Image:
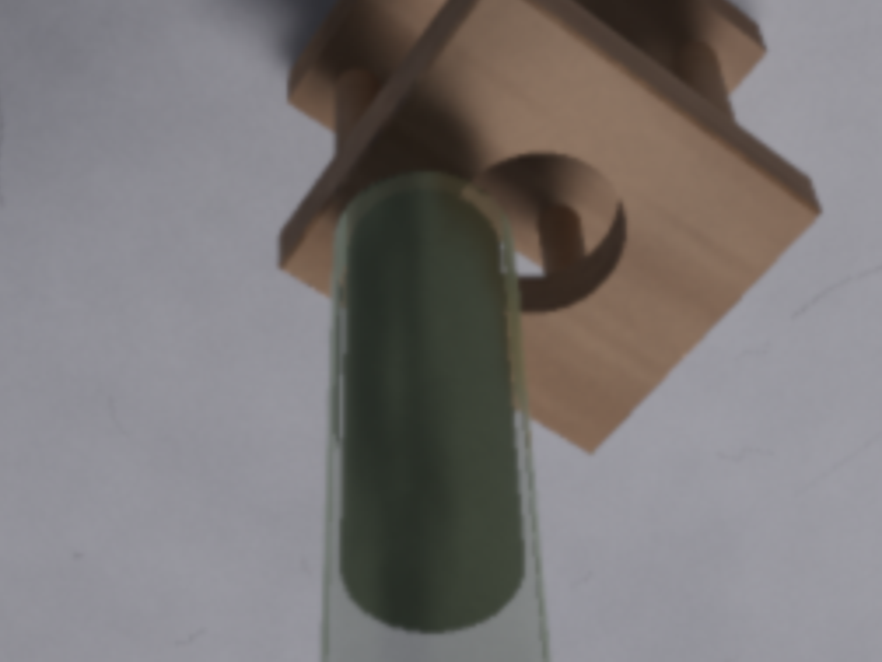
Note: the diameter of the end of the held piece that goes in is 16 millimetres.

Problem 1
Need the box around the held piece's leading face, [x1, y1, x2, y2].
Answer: [342, 173, 505, 316]

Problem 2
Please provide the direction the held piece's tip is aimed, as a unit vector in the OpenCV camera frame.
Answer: [-0.03, -0.76, 0.65]

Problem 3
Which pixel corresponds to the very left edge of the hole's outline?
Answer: x=448, y=245

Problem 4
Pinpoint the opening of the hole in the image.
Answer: x=537, y=236

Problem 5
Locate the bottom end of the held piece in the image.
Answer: x=423, y=247

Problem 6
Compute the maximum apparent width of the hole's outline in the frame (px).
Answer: 180 px

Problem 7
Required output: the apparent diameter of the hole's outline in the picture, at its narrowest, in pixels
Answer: 159 px

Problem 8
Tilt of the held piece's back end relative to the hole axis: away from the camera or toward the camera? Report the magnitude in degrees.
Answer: away, 2°

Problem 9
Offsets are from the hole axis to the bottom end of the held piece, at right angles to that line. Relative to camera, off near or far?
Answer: Near

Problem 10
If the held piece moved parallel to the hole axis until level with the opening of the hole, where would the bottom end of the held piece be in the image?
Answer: x=421, y=196
